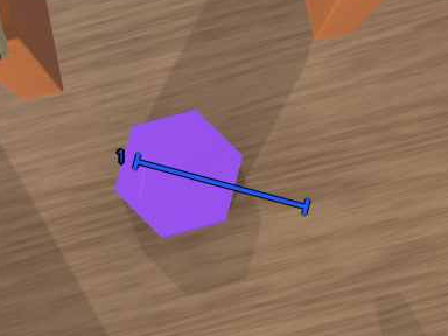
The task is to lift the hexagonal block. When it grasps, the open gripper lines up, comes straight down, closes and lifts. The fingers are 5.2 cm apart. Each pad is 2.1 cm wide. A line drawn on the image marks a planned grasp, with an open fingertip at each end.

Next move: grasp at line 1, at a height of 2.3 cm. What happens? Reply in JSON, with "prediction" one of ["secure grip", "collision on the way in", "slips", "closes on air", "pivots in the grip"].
{"prediction": "collision on the way in"}
